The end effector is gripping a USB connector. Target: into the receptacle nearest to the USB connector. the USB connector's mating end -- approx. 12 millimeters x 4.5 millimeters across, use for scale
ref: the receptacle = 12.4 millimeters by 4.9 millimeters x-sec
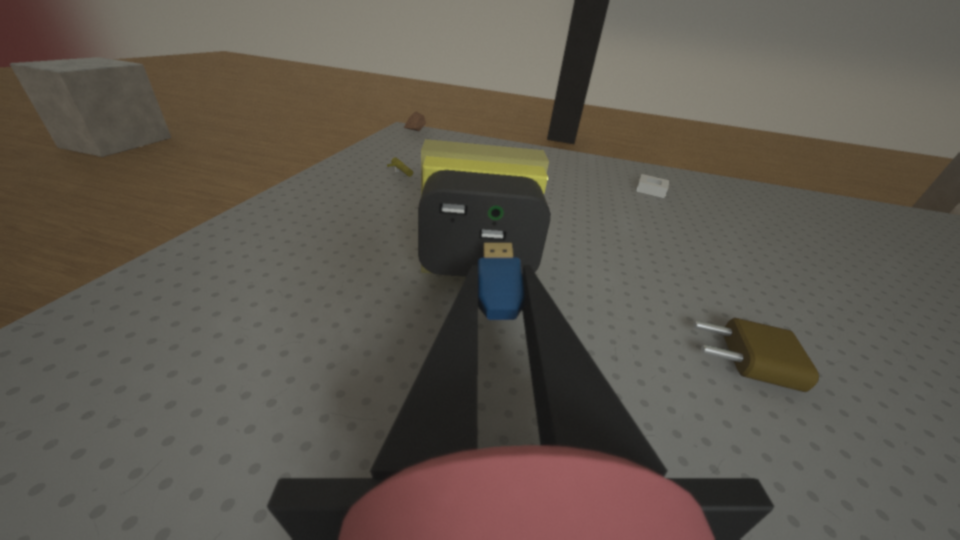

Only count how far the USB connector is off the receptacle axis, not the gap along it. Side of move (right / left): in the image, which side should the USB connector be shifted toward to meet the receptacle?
Left

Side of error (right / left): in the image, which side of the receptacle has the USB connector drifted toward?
Right

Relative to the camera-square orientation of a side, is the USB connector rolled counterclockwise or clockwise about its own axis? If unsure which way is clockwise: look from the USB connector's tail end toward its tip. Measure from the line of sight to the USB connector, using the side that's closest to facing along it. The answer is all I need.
Clockwise

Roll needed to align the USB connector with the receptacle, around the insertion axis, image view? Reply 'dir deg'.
cw 5.5

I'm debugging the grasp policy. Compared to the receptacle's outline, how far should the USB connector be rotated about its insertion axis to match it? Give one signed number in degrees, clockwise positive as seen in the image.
5.5°

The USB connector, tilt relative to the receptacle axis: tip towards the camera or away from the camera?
Towards

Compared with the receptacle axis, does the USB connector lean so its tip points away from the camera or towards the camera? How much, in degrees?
Towards, 8.2°

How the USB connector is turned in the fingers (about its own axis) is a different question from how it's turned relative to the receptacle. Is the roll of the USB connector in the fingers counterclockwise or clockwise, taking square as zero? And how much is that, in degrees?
0.0°

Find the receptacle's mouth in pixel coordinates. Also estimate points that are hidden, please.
(492, 235)

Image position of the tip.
(497, 246)

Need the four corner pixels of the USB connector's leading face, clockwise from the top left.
(483, 242), (511, 242), (511, 250), (483, 250)

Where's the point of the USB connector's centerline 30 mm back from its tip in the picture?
(501, 298)

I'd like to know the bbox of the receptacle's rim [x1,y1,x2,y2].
[478, 229, 506, 240]

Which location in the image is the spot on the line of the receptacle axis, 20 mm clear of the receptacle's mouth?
(494, 259)

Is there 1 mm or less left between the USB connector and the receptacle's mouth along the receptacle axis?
No

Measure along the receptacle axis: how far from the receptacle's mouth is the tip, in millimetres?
11.1 mm

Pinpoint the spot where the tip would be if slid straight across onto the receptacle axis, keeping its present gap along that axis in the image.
(493, 247)

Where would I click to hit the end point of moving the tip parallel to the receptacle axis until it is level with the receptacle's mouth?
(496, 233)

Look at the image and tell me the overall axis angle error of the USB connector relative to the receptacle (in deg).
8.3°
